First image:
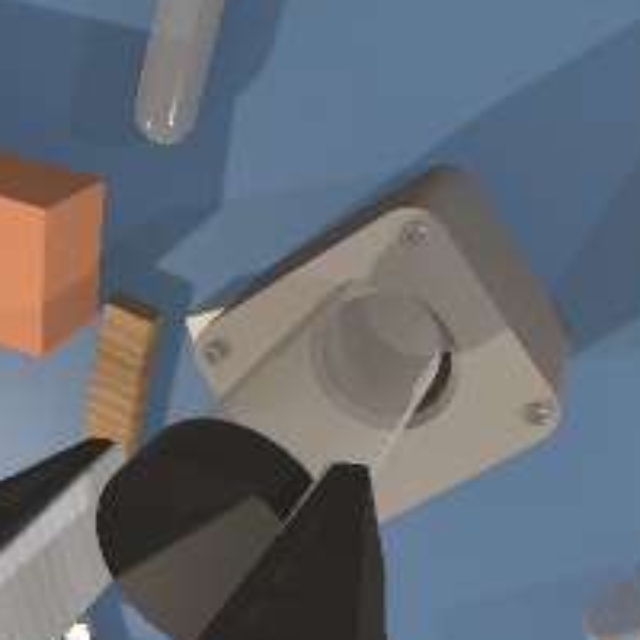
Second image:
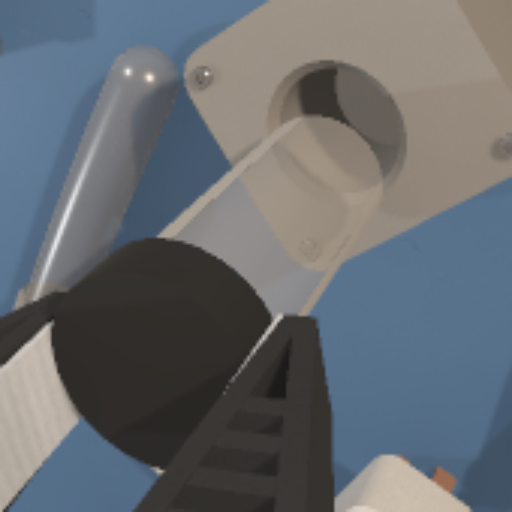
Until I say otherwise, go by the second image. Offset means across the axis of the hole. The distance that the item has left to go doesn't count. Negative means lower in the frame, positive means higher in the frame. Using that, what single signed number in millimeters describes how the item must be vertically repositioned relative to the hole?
+6.6 mm
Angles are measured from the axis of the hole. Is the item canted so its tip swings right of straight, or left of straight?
Left
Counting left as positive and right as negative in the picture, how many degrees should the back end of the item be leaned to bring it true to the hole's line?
4°
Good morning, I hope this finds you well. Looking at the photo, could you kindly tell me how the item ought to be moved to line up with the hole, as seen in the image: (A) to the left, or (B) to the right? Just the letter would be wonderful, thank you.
B
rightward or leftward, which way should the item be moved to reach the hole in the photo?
rightward
